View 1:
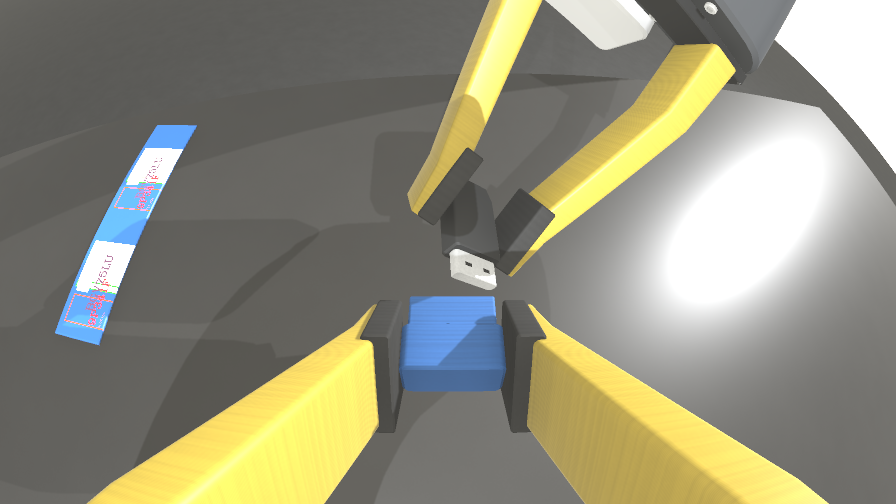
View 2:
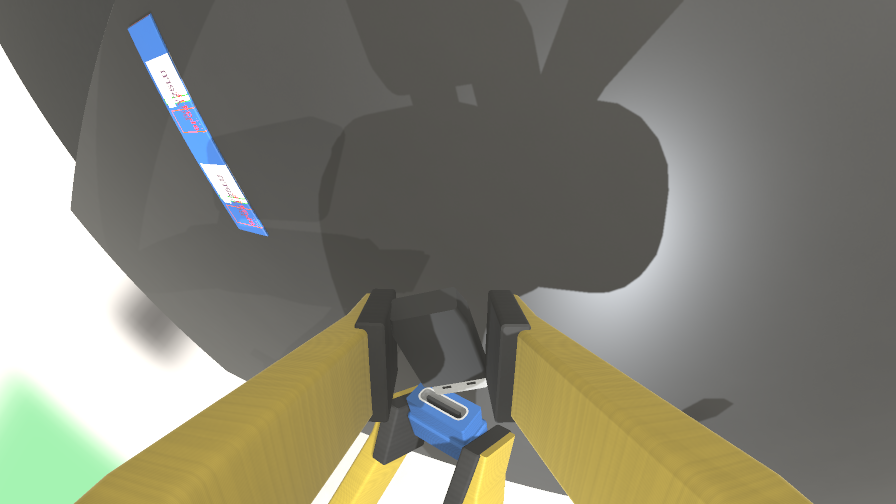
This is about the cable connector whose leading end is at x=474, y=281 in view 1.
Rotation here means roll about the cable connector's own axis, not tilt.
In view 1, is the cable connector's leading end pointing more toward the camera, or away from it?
toward
